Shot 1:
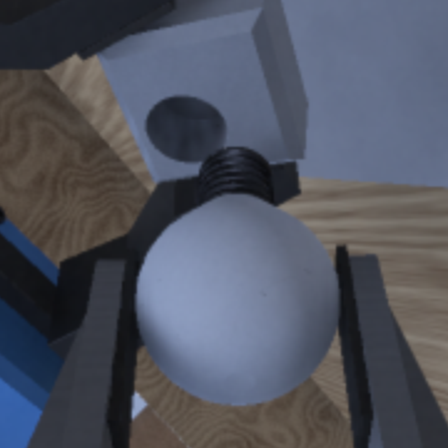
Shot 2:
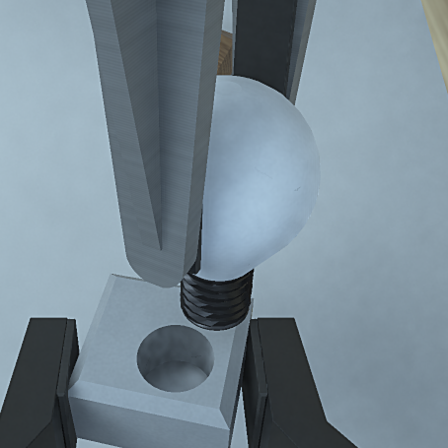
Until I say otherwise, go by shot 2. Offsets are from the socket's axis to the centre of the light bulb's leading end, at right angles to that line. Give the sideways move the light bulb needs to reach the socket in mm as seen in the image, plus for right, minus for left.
-7.8 mm

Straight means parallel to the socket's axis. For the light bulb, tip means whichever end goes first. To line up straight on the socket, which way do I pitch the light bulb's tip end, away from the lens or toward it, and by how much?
Away from the lens, 6.5°

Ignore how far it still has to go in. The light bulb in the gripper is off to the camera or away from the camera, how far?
Away from the camera, 7.1 mm.

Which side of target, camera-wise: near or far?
Far.

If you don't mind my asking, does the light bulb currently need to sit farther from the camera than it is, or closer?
closer
